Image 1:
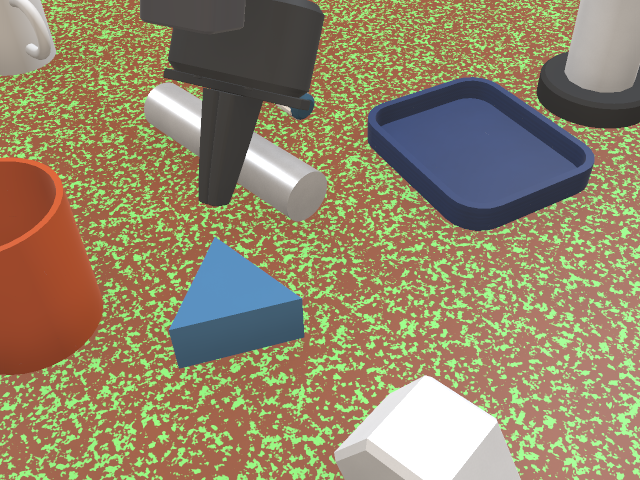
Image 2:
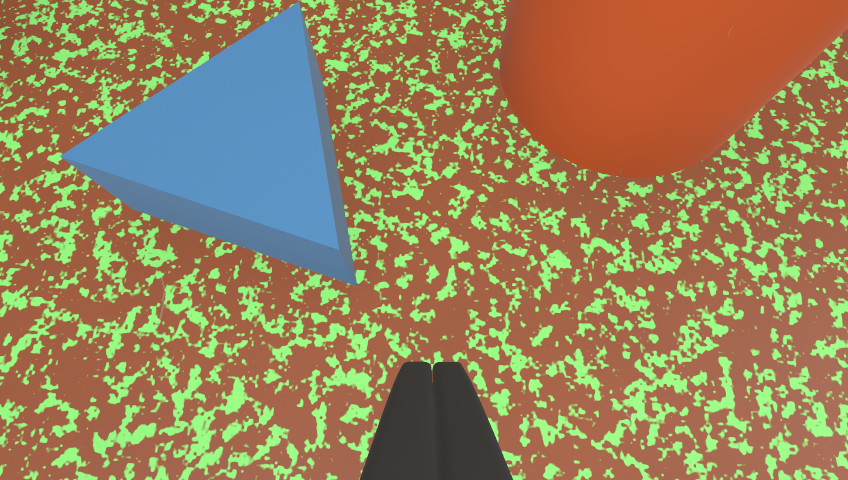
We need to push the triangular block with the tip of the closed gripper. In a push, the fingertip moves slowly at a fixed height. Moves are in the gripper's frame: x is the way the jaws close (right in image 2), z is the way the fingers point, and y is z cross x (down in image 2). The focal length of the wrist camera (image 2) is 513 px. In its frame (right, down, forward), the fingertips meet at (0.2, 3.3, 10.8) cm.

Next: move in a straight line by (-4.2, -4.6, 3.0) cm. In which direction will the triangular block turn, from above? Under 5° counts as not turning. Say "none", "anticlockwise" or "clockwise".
anticlockwise

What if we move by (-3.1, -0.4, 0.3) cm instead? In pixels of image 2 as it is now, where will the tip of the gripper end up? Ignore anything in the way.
(288, 373)
